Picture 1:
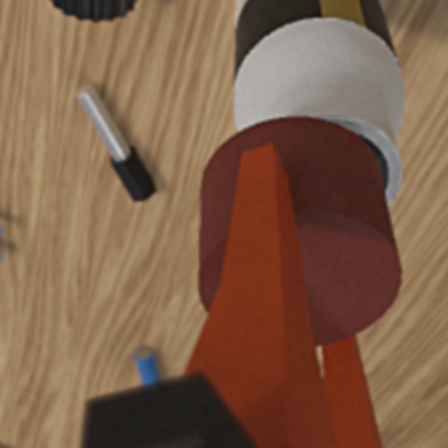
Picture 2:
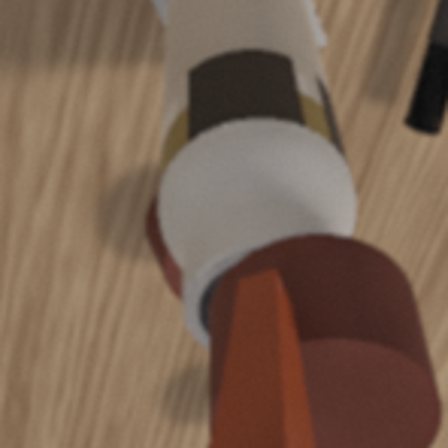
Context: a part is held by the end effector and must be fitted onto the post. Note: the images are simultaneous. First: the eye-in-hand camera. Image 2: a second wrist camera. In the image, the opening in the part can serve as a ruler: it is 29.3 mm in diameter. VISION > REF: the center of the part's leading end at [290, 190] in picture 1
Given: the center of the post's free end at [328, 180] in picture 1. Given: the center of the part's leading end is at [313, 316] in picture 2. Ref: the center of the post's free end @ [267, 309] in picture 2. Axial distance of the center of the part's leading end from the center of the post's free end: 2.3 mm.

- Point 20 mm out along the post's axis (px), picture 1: [337, 253]
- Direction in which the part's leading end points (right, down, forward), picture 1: [-0.02, -0.73, 0.68]
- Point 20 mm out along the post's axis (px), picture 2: [277, 405]
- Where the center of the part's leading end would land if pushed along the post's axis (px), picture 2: [311, 306]
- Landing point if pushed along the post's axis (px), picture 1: [290, 182]
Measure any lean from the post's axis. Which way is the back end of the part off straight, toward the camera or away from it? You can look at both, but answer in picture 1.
Away from the camera, by 4°.
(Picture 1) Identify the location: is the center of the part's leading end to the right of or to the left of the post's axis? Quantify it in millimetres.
Left, 7.0 mm
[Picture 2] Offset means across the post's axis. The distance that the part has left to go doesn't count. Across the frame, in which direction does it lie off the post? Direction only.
right
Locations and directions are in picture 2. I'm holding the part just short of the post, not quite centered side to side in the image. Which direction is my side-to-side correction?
Leftward.
